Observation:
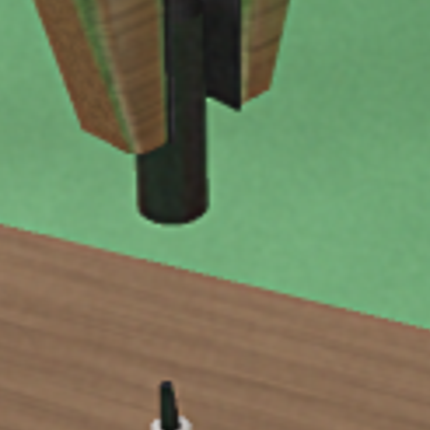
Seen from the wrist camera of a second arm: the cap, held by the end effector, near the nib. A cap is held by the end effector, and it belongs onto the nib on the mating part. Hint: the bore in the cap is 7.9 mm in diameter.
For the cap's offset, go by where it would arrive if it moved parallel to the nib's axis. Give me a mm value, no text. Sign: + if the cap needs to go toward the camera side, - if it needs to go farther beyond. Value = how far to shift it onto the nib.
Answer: 2.1
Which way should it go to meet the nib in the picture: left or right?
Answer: Left
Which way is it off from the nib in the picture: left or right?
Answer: Right
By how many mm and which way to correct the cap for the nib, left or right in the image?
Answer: 3.6 mm left
